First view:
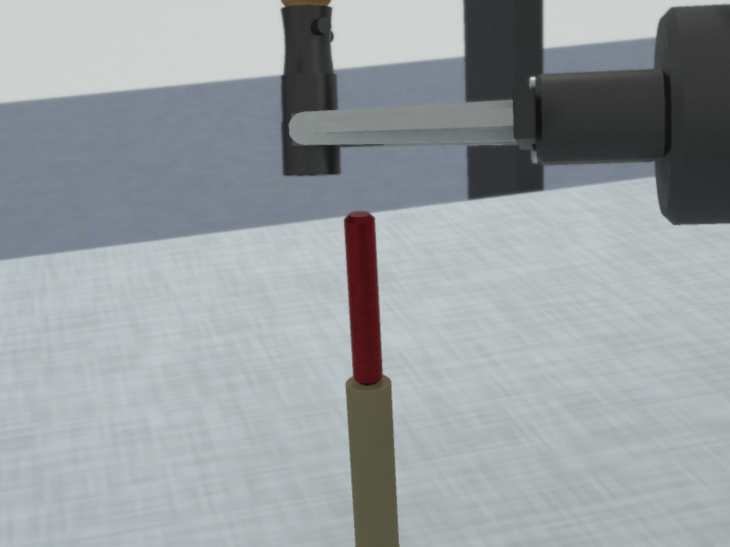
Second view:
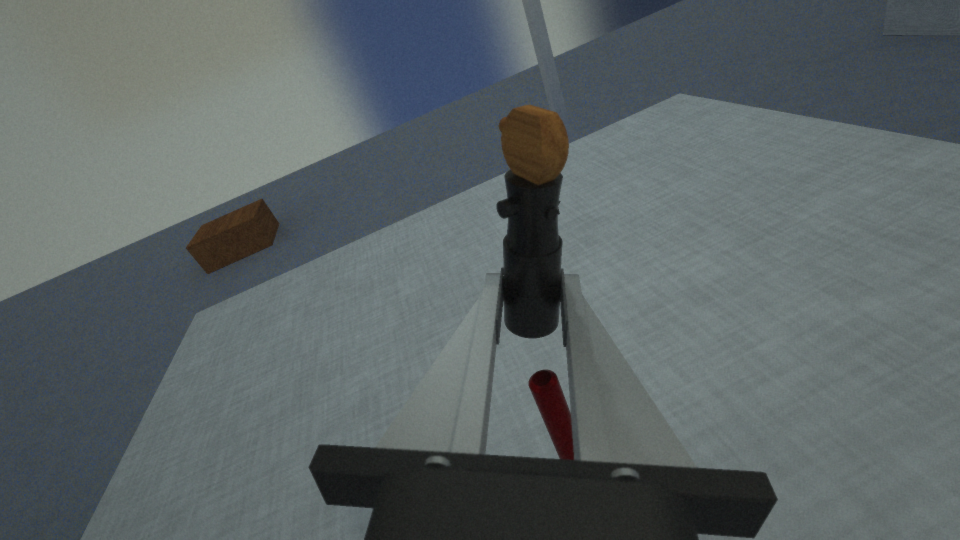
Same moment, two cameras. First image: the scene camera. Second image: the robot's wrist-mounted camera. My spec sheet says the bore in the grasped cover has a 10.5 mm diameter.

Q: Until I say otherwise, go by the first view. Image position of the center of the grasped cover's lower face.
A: (311, 175)
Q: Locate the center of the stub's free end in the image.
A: (359, 214)
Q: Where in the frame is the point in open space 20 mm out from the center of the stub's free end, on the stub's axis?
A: (355, 152)
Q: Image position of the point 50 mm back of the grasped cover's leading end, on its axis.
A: (306, 15)
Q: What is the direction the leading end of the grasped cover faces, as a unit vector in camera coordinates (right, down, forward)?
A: [0.03, 1.00, 0.06]
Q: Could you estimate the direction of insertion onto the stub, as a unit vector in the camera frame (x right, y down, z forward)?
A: [0.05, 0.94, 0.34]
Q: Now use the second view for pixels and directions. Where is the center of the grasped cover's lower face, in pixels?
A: (531, 320)
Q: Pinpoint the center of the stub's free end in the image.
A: (541, 377)
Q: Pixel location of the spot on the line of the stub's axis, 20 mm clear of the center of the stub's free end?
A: (524, 334)
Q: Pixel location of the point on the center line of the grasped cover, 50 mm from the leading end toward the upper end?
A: (533, 183)
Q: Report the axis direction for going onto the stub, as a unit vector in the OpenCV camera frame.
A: [0.33, 0.78, 0.52]
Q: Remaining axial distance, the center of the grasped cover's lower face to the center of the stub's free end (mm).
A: 12.8 mm
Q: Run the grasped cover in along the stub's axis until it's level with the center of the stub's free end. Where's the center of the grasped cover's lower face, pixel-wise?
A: (541, 346)
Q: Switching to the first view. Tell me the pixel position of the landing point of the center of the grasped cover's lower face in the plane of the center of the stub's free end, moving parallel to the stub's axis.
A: (314, 214)
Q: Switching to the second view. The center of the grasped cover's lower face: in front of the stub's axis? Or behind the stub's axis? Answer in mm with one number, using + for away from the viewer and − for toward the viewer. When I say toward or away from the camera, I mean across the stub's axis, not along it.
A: 13.8
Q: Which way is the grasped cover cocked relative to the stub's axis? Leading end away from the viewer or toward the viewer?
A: Away
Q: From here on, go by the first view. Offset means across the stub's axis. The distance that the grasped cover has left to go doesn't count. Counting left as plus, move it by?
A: -14.1 mm
